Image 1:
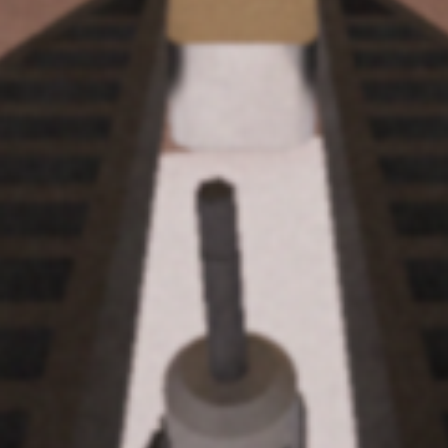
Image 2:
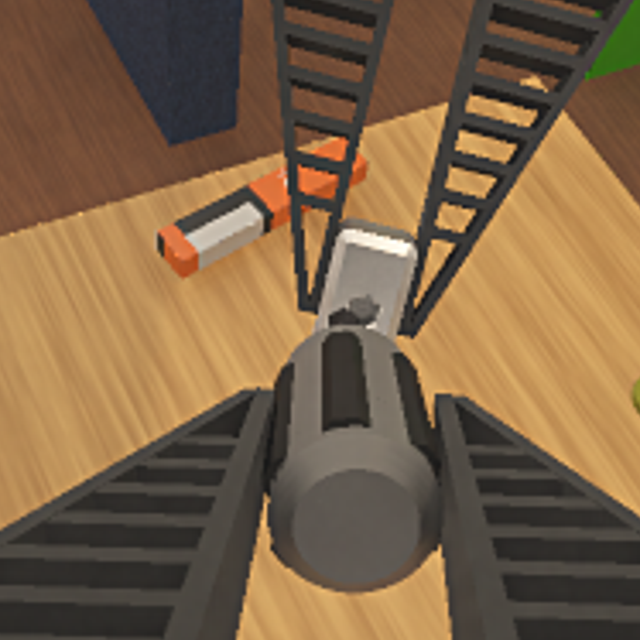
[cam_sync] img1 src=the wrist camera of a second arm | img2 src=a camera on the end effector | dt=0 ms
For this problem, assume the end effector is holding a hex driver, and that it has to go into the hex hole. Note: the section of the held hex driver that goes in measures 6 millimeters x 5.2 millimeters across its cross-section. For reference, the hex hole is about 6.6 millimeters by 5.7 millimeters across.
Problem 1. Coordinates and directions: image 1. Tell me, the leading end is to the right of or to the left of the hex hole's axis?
Left
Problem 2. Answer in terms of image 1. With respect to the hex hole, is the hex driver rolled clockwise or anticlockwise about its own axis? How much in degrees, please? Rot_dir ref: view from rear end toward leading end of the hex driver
Unclear from this view: probably between 8° anticlockwise and 36° anticlockwise. I'd look again from closer, or from another side.
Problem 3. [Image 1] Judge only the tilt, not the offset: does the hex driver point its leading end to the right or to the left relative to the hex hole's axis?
Left
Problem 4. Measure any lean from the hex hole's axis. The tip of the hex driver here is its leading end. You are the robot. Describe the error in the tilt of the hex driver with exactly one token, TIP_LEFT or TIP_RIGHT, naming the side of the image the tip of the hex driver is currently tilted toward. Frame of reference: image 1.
TIP_LEFT
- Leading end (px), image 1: (215, 188)
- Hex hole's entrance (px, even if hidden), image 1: (246, 83)
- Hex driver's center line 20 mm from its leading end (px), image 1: (223, 298)
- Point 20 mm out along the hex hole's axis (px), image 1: (246, 205)
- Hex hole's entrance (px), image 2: (363, 312)
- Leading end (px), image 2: (342, 322)
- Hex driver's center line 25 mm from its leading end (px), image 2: (345, 364)
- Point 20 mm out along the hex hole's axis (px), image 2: (362, 340)
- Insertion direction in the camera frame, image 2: [0.00, -0.32, 0.95]
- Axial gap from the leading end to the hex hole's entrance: 15.8 mm
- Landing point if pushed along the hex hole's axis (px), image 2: (344, 301)
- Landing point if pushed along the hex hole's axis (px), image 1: (213, 90)
